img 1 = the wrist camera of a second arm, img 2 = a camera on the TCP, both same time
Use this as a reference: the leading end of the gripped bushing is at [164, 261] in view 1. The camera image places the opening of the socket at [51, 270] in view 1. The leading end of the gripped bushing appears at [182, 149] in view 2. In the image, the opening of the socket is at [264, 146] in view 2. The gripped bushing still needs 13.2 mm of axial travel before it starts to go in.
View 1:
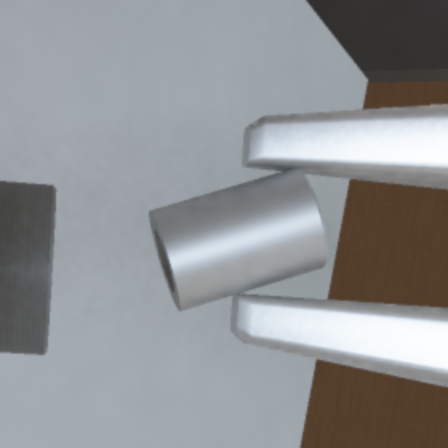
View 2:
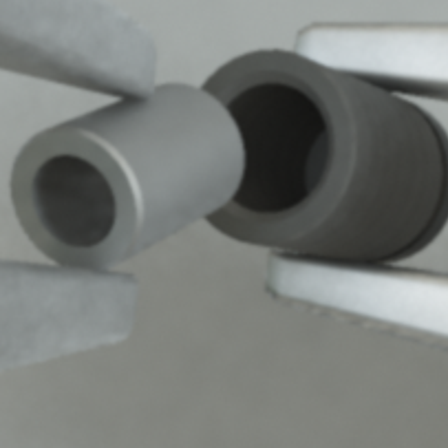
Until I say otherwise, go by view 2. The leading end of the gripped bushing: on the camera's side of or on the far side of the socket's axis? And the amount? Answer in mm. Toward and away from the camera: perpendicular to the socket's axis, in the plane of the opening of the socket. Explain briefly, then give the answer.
View 2: leading end at [182, 149], socket at [264, 146]
View 1: leading end at [164, 261], socket at [51, 270]
Let g be the gap along the axis, d the offset away from view 2's camera, and s the offset downward in view 2
s ≈ 2.3 mm
In view 2 it looks 7.1 mm out along the axis: 0.47 g + 0.88 d - 0.01 s = 7.1
In view 1 it looks 13.2 mm out along the axis: 1.0 g - 0.01 d = 13.2
Solving: g = 13.2 mm, d = 1.0 mm
Answer: 1.0 mm to the far side
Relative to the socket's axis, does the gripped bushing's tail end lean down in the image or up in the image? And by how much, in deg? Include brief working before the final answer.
Leading end at [182, 149]
10 mm back along its center line: [126, 176]
If it were straight, that would be at [124, 134]
The difference has a component of 39.7 px down in the image
At about 11.56 px/mm, that's 39.7 / 11.56 = 3.4 mm
Its tail end leans asin(3.4 / 10) = 20° that way, so its leading end points up in the image
Answer: 20 degrees down
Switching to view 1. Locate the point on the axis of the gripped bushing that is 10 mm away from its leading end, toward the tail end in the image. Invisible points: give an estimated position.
[244, 237]
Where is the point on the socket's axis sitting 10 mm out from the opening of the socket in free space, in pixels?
[137, 276]
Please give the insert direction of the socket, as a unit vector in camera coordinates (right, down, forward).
[-0.99, -0.06, -0.15]
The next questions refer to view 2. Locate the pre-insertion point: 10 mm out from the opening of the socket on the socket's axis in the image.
[216, 132]
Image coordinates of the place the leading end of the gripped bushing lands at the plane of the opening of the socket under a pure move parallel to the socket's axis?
[249, 167]
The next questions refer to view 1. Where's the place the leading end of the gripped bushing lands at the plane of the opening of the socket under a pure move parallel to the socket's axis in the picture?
[52, 253]
